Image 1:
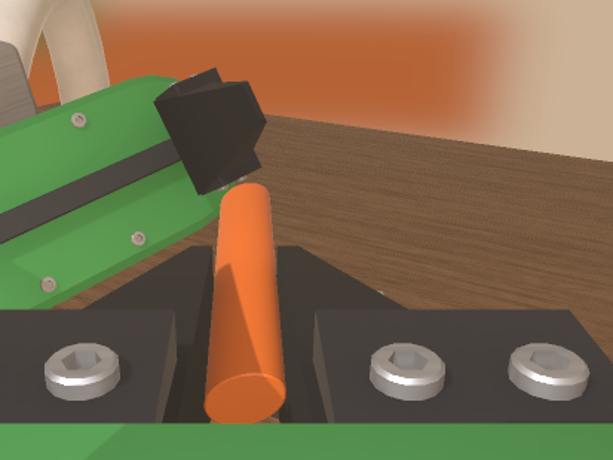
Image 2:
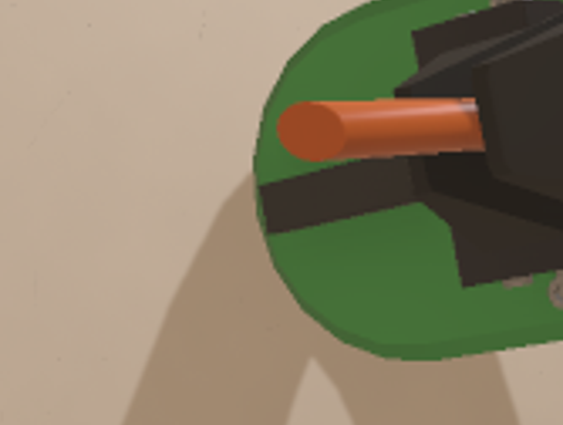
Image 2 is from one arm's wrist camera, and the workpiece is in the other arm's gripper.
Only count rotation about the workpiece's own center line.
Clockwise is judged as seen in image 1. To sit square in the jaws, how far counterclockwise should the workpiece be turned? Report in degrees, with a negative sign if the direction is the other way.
-22

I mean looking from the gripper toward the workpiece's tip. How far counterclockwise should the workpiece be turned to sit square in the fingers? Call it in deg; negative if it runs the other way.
-22
